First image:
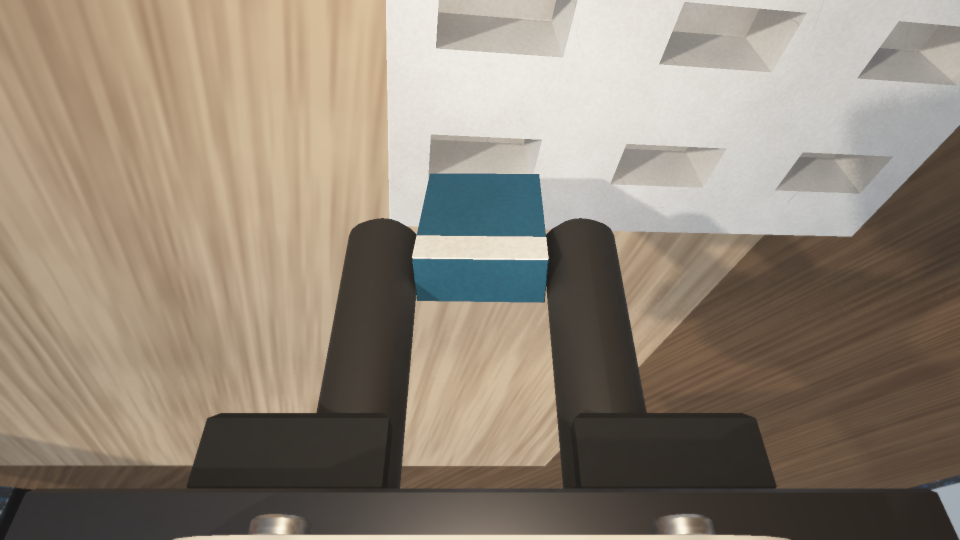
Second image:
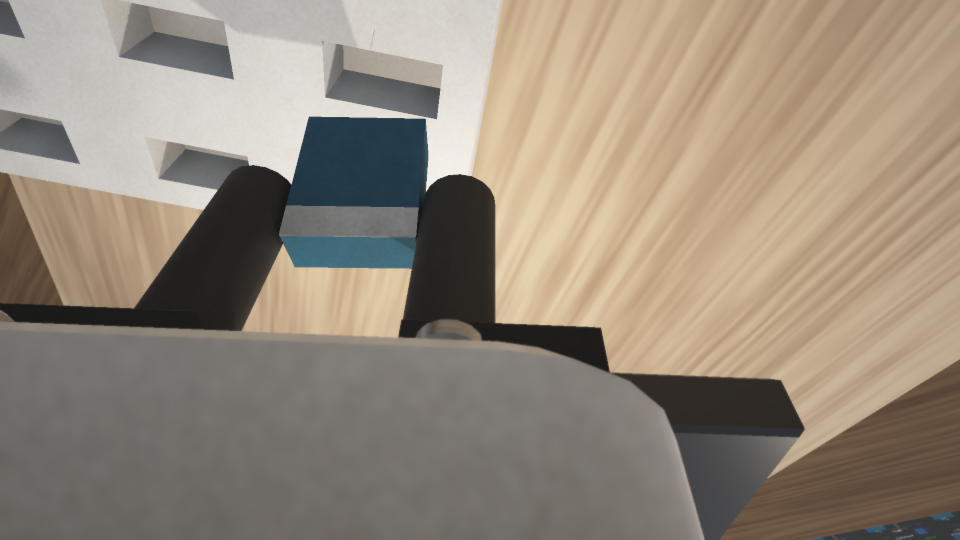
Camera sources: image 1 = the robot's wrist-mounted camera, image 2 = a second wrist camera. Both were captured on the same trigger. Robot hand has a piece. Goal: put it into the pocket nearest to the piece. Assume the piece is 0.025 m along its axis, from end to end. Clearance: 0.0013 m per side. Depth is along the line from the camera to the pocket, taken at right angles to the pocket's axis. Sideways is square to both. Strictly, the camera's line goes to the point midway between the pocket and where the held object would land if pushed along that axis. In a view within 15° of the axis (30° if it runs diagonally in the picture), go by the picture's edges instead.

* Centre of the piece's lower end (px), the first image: (484, 193)
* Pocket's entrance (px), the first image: (483, 159)
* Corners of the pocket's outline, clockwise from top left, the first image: (430, 134), (542, 139), (531, 181), (428, 177)
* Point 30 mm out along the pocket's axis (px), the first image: (498, 273)
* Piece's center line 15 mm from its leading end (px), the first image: (482, 241)
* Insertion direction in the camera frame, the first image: [-0.08, -0.78, 0.62]
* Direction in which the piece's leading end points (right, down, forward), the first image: [0.03, -0.62, 0.78]
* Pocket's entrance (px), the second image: (382, 81)
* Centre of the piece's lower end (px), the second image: (371, 135)
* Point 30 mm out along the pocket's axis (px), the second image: (335, 171)
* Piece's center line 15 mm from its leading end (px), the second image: (360, 201)
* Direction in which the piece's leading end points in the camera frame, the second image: [0.00, -0.84, 0.55]
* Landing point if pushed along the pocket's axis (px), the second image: (388, 99)
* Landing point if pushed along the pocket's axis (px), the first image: (478, 146)
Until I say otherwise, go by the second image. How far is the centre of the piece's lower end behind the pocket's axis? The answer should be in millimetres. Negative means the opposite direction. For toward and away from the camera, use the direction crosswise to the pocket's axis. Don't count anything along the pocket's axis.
2.5
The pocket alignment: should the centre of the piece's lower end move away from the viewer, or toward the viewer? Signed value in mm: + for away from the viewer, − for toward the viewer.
-2.5
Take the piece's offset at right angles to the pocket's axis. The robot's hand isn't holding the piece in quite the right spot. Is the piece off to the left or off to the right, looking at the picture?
It's off to the right.
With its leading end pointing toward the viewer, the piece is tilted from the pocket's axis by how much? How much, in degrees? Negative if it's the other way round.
8
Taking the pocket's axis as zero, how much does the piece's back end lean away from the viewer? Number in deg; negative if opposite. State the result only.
8
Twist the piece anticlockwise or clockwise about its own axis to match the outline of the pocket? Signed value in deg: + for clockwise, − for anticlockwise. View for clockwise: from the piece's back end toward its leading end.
7
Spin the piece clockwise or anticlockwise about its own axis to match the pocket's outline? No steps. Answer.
Clockwise
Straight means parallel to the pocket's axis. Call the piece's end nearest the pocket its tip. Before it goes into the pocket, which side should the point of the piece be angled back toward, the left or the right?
It should be angled back toward the right.
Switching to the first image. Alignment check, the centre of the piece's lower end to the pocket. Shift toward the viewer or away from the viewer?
Away
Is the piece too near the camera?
Yes
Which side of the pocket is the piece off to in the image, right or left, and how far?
Left, 0.7 mm
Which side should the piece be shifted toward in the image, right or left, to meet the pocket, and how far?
Right, 0.7 mm
